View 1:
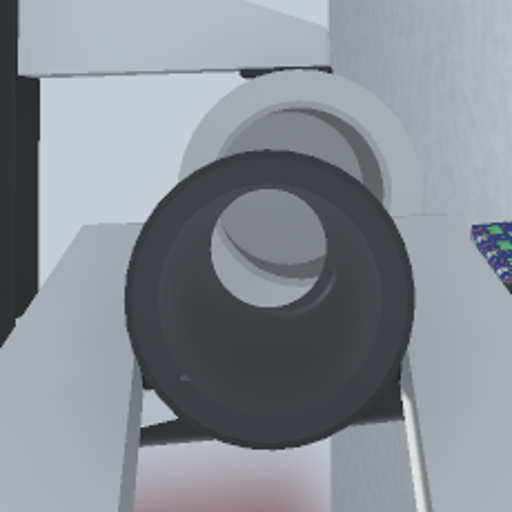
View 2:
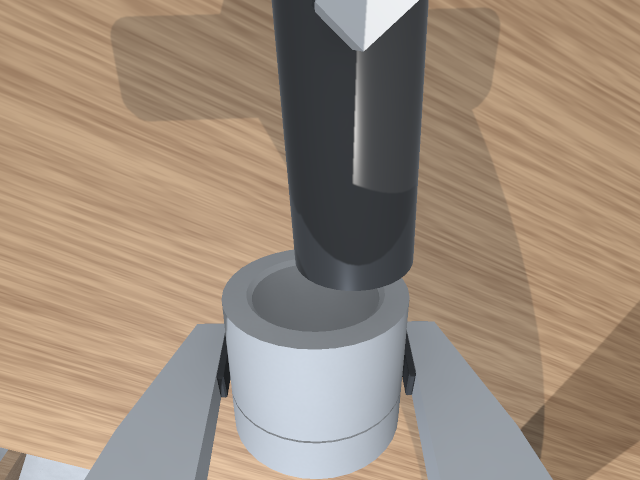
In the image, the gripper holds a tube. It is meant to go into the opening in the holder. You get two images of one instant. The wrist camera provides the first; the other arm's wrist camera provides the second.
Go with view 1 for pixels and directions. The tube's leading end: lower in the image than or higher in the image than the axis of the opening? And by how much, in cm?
0.9 cm lower

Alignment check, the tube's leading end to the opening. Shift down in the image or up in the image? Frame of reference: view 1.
up
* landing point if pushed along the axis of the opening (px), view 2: [352, 305]

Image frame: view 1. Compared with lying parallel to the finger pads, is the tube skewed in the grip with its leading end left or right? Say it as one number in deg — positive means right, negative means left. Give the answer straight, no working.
0.0
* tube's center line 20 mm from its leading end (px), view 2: [352, 170]

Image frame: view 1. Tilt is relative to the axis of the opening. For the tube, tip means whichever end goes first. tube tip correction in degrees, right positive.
-4.3

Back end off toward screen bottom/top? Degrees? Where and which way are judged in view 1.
Toward screen top, 2.6°

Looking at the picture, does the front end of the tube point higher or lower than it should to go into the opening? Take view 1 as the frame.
lower
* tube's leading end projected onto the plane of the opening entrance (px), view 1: [263, 240]
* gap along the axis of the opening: 1.3 cm
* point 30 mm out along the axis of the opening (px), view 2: [314, 171]
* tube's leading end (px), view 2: [353, 256]
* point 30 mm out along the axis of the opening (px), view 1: [321, 201]
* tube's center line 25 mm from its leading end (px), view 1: [268, 256]
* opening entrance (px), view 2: [315, 289]
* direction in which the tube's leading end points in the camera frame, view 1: [-0.01, 0.18, 0.98]
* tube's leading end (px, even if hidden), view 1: [268, 247]
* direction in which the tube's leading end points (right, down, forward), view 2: [0.05, 0.86, 0.50]
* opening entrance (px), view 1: [301, 192]
